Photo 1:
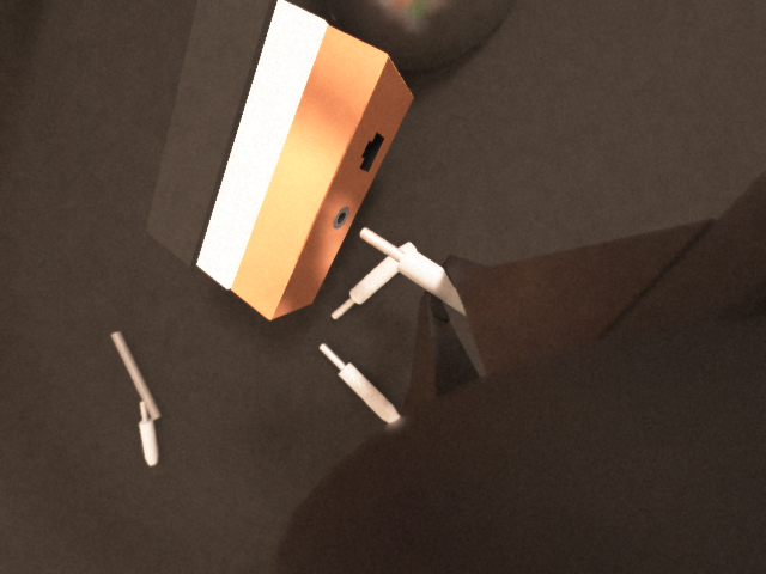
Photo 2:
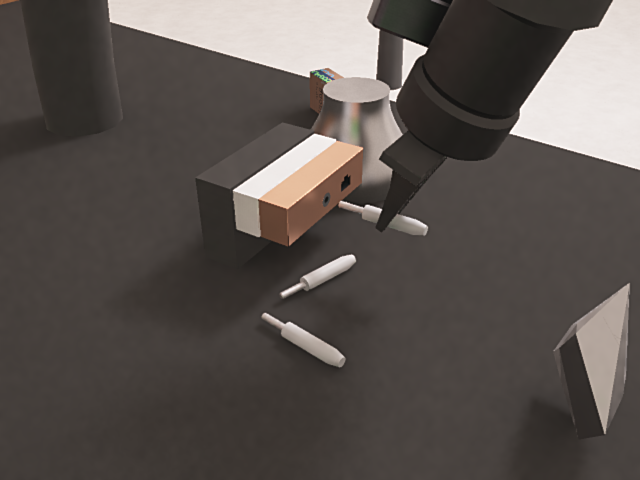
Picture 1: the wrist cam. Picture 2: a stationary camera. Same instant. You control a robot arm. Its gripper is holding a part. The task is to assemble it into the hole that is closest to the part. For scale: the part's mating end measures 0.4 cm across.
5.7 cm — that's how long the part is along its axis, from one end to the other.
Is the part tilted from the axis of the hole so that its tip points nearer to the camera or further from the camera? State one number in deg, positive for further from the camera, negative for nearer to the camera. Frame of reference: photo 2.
0

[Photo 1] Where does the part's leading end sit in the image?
(362, 231)

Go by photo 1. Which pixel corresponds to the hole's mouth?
(341, 217)

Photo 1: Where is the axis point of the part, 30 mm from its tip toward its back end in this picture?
(434, 278)

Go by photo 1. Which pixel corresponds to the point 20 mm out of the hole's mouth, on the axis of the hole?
(386, 247)

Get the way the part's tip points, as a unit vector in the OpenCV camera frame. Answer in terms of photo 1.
[-0.81, -0.56, 0.20]

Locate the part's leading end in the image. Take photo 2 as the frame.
(339, 203)

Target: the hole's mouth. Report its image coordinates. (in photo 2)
(326, 199)

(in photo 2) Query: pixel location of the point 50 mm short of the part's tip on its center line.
(414, 227)

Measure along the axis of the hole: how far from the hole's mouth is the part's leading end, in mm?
9 mm

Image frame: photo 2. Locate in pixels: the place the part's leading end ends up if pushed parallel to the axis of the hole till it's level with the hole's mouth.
(326, 199)

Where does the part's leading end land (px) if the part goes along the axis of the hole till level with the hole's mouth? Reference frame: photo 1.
(341, 218)
